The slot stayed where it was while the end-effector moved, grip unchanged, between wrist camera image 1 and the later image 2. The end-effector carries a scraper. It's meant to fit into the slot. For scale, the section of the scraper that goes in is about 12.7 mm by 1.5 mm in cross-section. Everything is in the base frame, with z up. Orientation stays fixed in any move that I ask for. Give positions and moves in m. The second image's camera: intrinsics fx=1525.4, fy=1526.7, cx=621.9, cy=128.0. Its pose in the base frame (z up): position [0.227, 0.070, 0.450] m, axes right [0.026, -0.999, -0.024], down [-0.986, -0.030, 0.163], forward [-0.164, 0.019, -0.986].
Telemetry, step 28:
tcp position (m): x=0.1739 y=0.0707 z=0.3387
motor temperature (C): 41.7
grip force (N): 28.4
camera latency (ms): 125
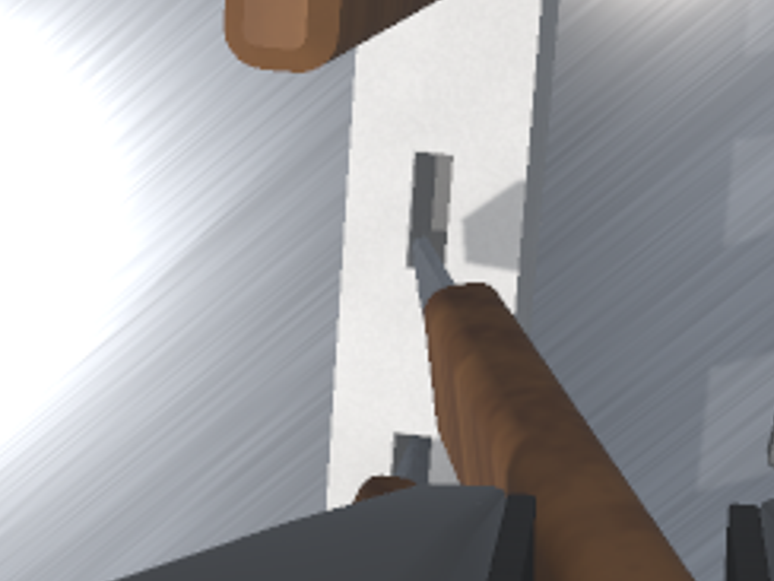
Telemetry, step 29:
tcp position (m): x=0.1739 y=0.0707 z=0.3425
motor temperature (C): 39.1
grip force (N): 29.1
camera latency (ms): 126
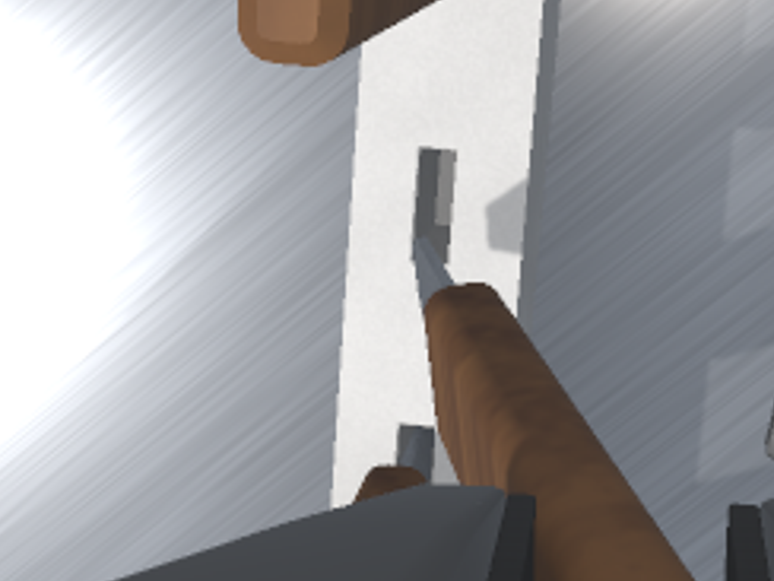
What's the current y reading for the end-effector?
0.0707 m

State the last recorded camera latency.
126 ms
